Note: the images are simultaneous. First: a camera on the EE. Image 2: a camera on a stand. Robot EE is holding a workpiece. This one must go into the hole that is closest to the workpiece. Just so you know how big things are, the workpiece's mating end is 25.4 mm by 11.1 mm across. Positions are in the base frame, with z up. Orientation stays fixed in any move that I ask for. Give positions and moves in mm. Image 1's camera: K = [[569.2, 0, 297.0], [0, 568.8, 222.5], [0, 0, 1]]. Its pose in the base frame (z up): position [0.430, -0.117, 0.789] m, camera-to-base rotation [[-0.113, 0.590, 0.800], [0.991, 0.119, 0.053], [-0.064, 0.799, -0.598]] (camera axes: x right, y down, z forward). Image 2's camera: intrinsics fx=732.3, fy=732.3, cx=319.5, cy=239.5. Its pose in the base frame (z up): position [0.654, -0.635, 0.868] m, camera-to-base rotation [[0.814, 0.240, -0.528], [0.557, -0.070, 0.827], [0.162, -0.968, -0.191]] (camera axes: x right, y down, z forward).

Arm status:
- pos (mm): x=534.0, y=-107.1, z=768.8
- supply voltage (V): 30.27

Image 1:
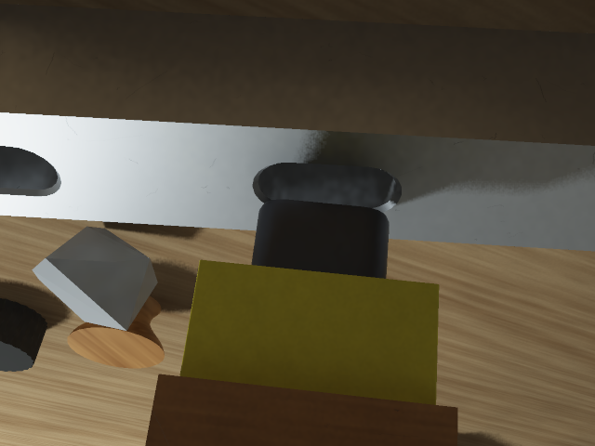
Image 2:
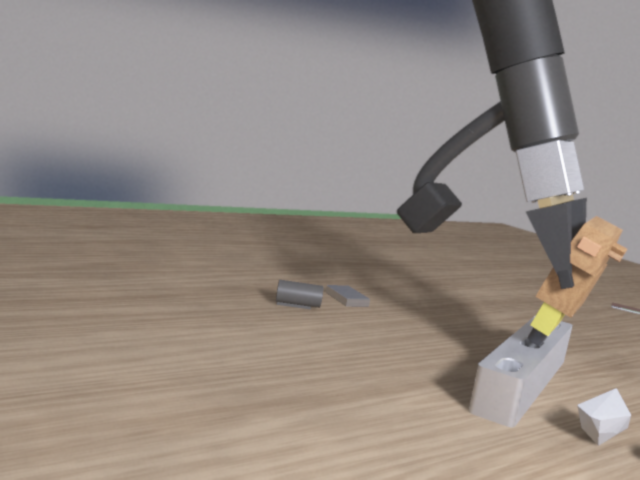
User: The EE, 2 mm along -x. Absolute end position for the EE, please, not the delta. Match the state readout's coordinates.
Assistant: x=532.0, y=-107.1, z=768.8
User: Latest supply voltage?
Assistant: 30.27 V
